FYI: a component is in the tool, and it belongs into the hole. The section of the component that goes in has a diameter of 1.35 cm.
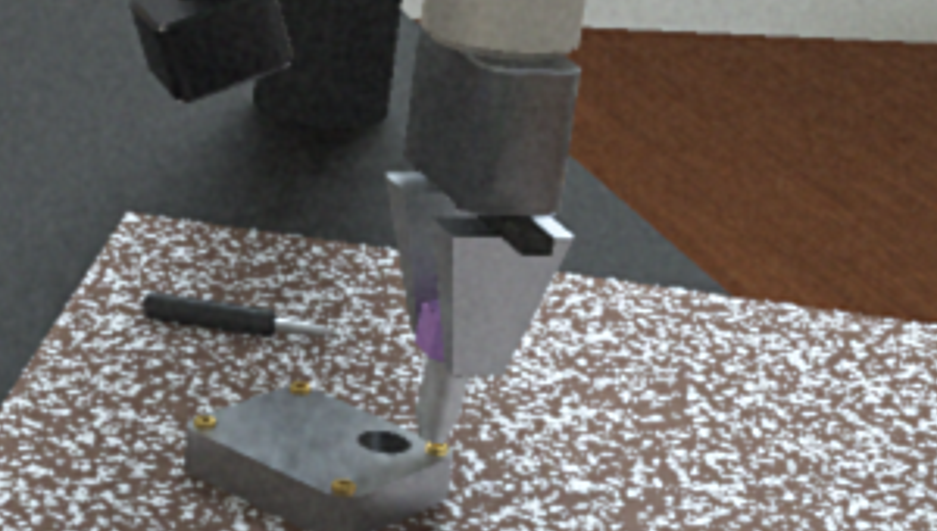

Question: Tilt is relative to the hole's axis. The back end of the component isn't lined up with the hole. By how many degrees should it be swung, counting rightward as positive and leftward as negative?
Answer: -5°
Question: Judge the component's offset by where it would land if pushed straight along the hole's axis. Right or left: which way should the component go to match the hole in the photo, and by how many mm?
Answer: Left, 13.9 mm
